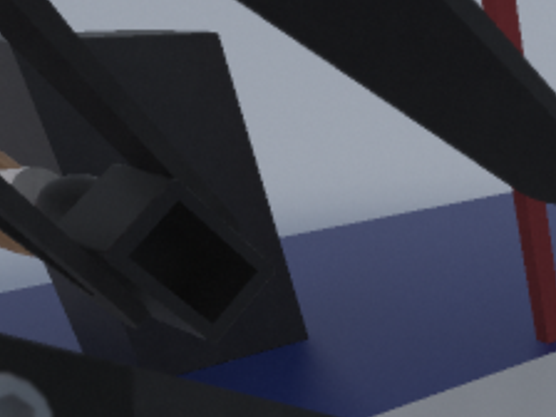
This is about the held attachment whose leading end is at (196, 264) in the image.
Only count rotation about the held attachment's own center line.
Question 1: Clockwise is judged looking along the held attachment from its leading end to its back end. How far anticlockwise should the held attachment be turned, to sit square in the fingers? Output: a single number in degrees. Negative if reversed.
-4.6

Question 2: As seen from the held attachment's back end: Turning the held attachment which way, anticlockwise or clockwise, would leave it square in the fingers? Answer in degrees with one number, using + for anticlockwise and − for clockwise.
4.6
